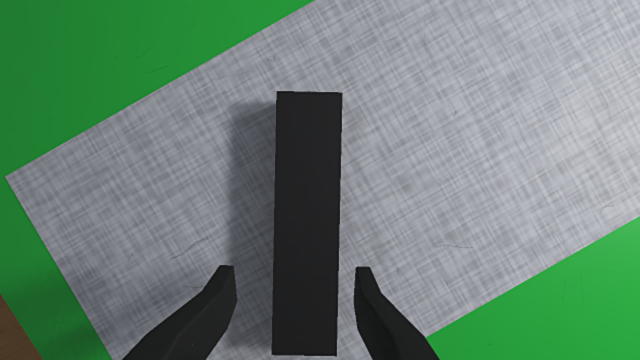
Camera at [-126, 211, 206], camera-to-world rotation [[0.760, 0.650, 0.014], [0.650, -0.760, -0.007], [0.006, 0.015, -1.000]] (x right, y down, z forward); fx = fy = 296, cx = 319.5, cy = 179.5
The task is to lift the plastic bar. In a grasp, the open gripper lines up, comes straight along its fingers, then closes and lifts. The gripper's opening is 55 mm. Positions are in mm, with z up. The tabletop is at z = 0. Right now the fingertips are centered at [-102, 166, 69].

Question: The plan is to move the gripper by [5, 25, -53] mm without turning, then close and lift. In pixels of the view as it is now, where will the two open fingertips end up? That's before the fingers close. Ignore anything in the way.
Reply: [290, 229] and [375, 230]

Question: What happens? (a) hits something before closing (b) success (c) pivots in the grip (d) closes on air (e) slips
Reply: a

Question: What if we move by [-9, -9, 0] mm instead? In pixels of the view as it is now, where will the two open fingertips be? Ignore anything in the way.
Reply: [208, 286] and [327, 287]

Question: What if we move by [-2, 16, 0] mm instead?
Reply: [255, 255] and [373, 256]
